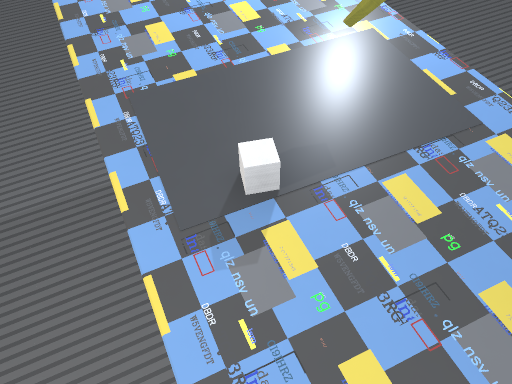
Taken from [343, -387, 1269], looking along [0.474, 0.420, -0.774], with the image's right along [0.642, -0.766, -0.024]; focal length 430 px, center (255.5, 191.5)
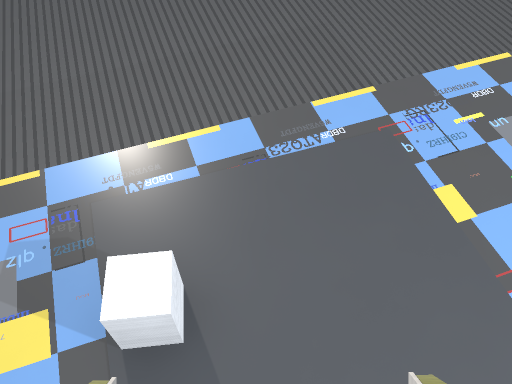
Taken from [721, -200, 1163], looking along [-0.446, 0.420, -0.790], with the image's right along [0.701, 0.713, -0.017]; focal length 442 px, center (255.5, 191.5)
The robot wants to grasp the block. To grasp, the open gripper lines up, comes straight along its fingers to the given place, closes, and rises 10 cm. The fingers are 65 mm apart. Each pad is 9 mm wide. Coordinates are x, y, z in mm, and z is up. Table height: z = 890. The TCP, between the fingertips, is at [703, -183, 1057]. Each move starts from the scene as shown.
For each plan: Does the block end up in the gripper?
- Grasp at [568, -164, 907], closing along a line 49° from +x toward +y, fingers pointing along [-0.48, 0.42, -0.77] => Yes
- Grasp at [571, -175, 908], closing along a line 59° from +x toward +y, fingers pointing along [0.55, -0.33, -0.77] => No
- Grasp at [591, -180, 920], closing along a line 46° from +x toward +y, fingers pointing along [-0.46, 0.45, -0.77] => Yes
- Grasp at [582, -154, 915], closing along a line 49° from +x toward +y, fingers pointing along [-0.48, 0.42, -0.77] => Yes
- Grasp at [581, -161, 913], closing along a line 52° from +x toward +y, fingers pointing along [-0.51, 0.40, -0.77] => Yes
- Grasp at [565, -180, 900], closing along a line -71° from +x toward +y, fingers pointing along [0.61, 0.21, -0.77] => No
